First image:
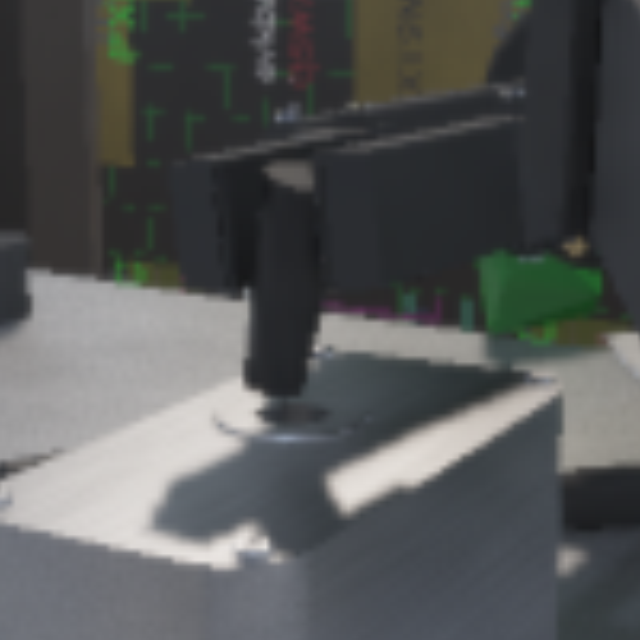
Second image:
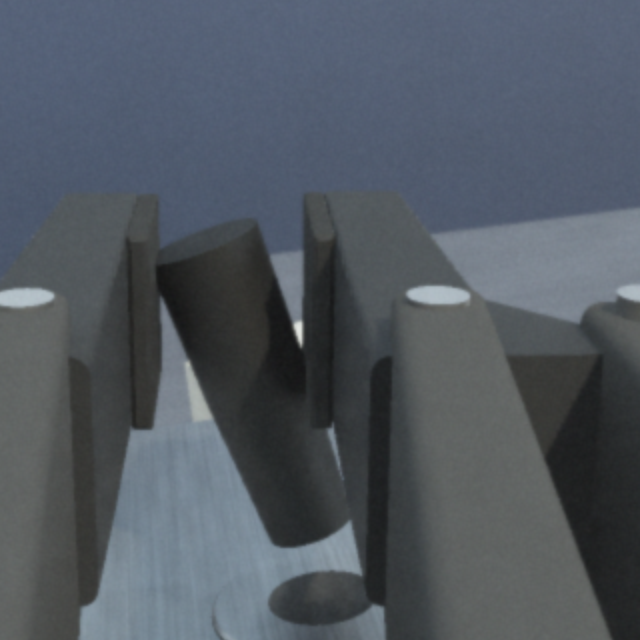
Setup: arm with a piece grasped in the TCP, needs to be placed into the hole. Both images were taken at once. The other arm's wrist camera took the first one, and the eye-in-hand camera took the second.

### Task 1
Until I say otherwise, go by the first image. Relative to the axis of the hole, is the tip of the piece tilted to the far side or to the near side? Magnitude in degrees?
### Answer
Far side, 9 degrees

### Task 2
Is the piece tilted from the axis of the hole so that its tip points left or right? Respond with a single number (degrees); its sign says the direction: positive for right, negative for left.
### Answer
-9

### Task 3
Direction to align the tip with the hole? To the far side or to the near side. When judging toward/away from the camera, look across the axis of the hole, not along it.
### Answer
Far side

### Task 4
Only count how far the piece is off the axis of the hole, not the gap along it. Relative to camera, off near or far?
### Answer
Near

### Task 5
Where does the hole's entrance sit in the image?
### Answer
[292, 414]

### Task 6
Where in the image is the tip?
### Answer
[273, 384]

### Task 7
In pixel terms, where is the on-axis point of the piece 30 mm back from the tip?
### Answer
[303, 201]

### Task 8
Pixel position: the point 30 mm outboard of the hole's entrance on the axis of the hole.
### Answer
[289, 225]

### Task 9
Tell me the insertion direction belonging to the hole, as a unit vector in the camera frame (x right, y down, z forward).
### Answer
[0.03, 0.99, 0.10]

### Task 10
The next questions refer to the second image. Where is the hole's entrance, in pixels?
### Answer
[322, 597]

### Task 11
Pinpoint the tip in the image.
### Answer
[310, 525]

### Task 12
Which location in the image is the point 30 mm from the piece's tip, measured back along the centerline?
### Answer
[215, 275]

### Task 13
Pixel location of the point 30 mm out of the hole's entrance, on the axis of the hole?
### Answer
[289, 332]

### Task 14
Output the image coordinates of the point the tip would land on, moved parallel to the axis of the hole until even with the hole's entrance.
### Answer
[316, 574]

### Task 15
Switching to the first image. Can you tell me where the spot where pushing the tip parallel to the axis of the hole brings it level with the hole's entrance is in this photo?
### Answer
[274, 422]

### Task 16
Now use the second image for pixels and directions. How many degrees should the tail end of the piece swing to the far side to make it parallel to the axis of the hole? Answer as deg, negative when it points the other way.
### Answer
-2
